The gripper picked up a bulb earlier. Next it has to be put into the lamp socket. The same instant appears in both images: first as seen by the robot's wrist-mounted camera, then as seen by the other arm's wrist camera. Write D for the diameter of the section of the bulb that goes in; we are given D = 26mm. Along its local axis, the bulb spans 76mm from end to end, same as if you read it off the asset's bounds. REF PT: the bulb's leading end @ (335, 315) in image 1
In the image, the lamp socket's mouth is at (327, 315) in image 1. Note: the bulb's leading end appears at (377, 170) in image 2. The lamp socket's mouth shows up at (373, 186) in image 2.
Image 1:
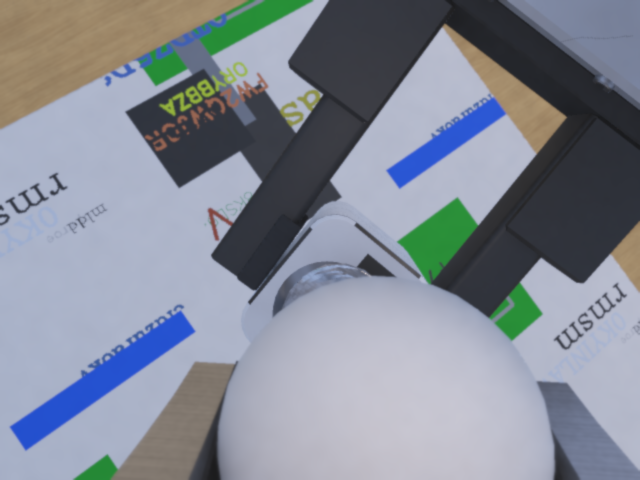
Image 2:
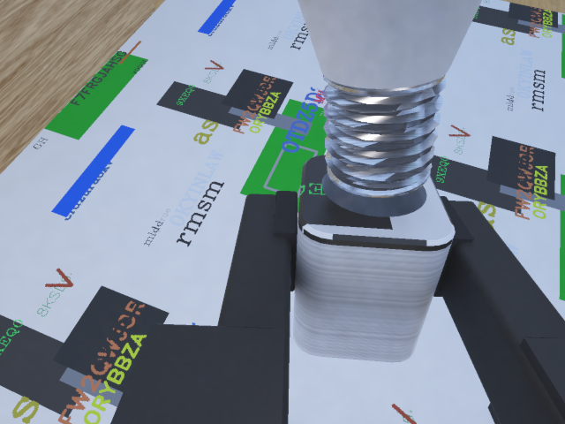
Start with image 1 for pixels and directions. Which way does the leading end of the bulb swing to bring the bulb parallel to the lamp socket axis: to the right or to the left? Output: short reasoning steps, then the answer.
Leading end at (335, 315)
50 mm back along its center line: (374, 421)
If it were straight, that would be at (329, 416)
The difference has a component of 45.8 px to the right
At about 6.99 px/mm, that's 45.8 / 6.99 = 6.6 mm
Its rear end leans asin(6.6 / 50) = 8° that way, so its leading end points to the left
=> Right
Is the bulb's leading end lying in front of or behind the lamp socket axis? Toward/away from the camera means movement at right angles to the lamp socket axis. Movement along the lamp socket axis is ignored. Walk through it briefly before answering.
Image 1: leading end at (335, 315), lamp socket at (327, 315)
Image 2: leading end at (377, 170), lamp socket at (373, 186)
Let g be the gap along the axis, d the offset away from image 1's camera, and s the offset to the right in image 1
s ≈ 2.0 mm
In image 1 it looks -0.3 mm out along the axis: 0.29 g + 0.96 d - 0.02 s = -0.3
In image 2 it looks 4.3 mm out along the axis: 0.86 g + 0.35 d - 0.36 s = 4.3
Solving: g = 6.8 mm, d = -2.3 mm
=> In front
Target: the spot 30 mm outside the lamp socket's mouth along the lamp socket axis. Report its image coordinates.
(322, 360)
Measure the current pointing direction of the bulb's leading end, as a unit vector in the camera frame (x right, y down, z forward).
[-0.08, -0.17, 0.98]
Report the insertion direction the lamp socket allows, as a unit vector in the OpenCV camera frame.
[0.05, -0.15, 0.99]
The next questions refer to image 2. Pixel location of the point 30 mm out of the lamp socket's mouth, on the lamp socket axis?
(393, 71)
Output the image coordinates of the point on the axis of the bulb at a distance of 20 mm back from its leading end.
(381, 92)
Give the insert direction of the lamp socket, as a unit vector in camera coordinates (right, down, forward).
[-0.02, 0.82, 0.57]
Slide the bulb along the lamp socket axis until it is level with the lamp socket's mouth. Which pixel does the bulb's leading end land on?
(373, 192)
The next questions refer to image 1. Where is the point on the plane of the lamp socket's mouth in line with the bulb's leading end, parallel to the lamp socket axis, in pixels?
(336, 307)
